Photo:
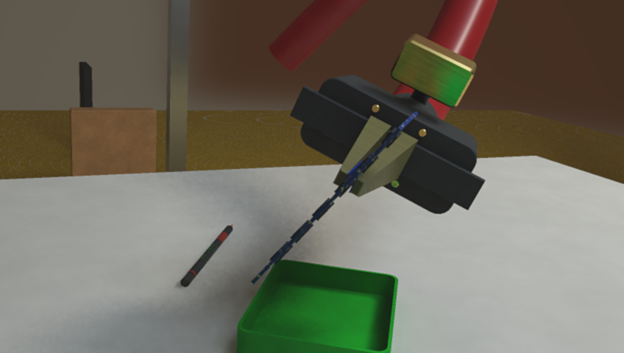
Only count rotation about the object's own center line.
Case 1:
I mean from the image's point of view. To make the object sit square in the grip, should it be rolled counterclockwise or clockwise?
counterclockwise
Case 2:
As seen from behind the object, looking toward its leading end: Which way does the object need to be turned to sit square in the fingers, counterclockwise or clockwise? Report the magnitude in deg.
clockwise, 16°
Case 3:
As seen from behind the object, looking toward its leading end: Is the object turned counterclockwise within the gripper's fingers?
yes
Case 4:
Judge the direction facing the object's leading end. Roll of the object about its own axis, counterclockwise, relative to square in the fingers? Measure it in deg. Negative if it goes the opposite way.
-16
